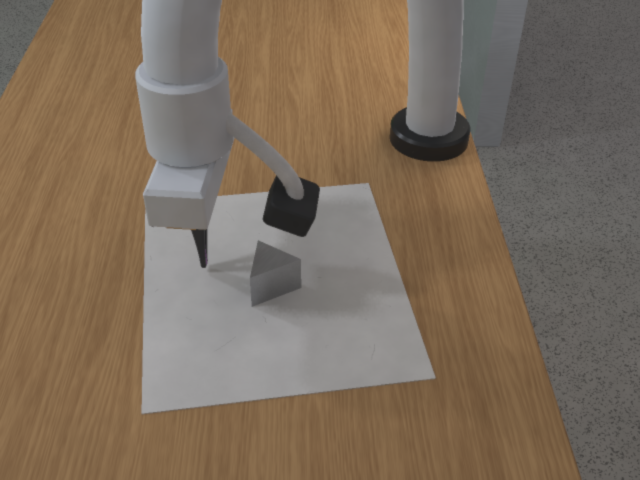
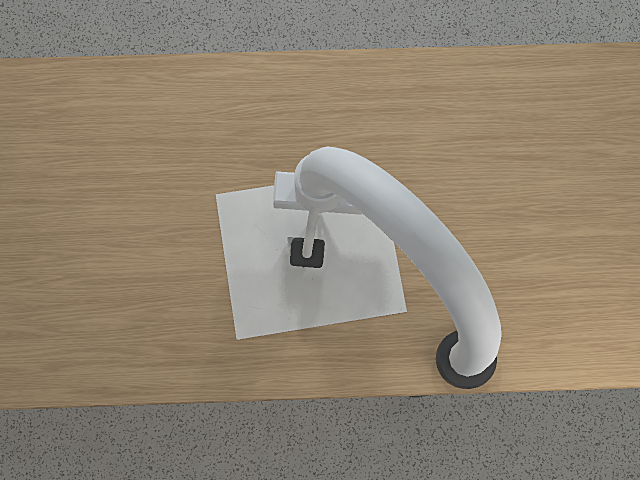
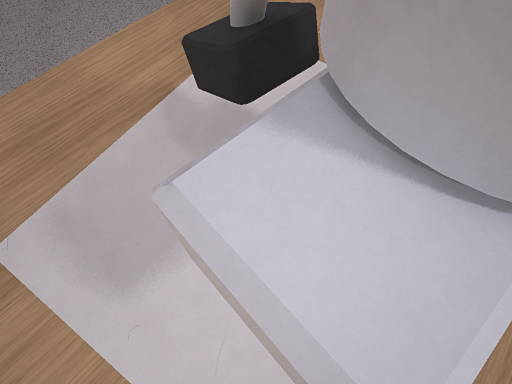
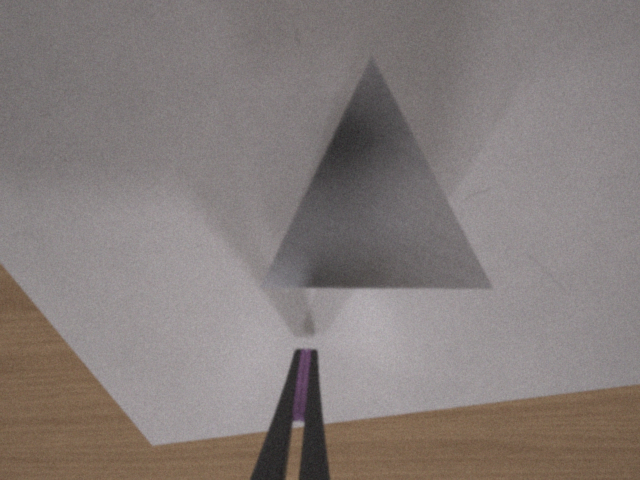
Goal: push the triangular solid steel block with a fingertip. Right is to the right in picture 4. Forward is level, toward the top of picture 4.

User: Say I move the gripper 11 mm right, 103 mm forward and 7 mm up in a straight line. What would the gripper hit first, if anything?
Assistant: The triangular solid steel block
